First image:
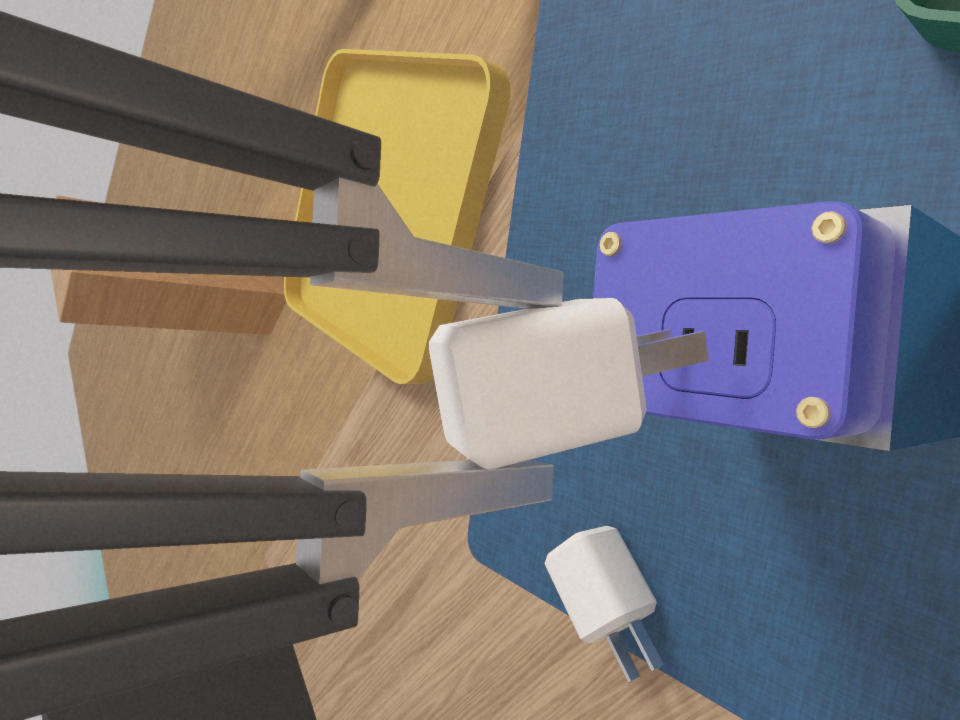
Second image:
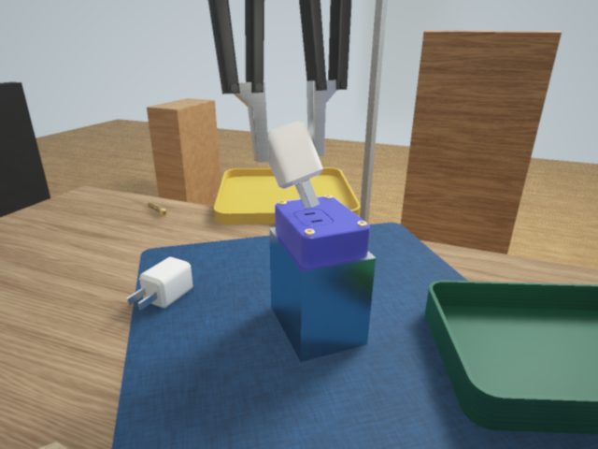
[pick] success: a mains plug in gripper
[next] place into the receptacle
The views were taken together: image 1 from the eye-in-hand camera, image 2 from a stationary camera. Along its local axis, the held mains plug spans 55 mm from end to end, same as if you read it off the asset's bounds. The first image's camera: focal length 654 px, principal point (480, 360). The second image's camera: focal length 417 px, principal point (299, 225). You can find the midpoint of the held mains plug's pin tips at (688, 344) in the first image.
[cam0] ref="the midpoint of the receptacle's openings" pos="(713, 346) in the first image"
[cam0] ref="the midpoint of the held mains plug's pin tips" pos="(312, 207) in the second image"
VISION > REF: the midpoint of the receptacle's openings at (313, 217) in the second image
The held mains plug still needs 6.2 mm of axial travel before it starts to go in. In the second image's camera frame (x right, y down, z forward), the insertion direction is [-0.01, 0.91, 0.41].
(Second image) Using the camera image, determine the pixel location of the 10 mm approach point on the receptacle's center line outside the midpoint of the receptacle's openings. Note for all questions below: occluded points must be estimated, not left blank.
(313, 203)
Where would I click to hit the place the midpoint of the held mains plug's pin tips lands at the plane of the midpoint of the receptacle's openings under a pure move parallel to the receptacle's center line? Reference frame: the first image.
(702, 345)
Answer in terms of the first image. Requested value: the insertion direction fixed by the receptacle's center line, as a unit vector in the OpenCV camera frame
[0.74, 0.03, 0.67]
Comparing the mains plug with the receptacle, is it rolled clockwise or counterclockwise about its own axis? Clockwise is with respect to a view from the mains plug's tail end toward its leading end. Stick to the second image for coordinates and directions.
counterclockwise
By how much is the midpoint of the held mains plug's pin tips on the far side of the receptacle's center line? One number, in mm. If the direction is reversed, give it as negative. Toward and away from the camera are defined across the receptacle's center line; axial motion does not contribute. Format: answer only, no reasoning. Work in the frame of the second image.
2
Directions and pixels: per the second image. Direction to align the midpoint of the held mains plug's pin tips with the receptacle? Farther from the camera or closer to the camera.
closer
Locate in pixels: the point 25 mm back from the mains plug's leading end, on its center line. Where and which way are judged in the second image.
(298, 172)
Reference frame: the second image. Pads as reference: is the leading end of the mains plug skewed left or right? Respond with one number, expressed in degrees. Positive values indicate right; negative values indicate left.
14
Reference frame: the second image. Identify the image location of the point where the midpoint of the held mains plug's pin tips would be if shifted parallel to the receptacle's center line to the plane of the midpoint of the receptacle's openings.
(311, 215)
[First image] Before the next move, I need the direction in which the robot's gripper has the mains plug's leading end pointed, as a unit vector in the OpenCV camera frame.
[0.94, -0.20, 0.27]
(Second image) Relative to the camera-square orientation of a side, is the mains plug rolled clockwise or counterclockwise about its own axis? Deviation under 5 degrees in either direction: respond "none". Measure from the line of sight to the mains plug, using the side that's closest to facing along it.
counterclockwise
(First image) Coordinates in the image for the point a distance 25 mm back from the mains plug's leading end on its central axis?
(585, 366)
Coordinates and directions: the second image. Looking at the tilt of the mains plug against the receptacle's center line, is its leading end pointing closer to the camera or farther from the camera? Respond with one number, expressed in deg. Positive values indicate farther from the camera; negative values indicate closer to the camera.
-18
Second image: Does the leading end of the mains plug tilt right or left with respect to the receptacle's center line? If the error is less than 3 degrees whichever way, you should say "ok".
right
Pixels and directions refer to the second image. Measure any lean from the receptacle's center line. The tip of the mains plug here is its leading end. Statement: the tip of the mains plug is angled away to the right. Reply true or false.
true
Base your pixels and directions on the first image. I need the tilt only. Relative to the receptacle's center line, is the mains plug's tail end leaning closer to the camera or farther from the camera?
farther
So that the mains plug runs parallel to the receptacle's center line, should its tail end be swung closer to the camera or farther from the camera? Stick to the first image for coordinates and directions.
closer
